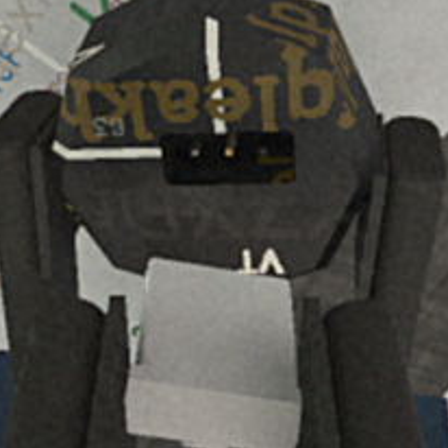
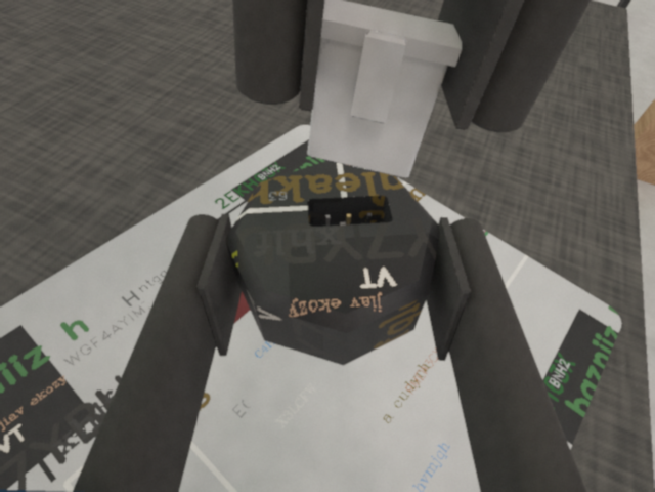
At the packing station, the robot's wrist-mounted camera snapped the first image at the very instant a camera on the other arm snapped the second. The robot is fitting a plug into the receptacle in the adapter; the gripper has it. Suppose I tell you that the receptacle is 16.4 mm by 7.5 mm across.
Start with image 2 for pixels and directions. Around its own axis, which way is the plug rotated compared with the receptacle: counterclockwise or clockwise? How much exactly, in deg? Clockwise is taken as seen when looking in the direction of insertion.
clockwise, 17°
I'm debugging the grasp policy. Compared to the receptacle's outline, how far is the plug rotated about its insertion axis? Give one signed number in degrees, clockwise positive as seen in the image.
17°
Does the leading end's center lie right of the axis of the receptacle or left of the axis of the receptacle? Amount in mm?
right, 1 mm
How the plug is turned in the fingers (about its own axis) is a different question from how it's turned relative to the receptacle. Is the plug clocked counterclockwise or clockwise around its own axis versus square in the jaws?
clockwise
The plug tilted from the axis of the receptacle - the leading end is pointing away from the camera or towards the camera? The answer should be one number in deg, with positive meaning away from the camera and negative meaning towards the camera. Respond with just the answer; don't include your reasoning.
-4
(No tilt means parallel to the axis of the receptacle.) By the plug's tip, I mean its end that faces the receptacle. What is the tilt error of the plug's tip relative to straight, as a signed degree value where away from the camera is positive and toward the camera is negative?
-4°
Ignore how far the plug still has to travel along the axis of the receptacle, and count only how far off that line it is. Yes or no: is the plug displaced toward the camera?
Yes
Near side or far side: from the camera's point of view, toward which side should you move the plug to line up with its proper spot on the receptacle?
Far side
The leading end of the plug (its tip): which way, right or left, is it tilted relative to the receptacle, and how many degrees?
Left, 6°
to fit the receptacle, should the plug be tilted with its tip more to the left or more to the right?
right
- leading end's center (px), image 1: [214, 291]
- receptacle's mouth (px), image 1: [227, 159]
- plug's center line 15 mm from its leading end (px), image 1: [213, 385]
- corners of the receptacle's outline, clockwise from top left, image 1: [157, 134], [294, 130], [296, 183], [166, 186]
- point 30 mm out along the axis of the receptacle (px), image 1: [195, 330]
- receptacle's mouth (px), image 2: [349, 210]
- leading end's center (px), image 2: [360, 155]
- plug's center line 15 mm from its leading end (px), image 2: [382, 58]
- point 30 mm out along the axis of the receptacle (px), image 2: [361, 63]
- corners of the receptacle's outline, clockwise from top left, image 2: [306, 198], [386, 194], [393, 222], [308, 227]
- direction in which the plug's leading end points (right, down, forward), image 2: [-0.13, 0.65, 0.75]
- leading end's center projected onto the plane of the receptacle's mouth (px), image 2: [352, 230]
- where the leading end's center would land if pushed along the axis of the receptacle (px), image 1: [231, 195]
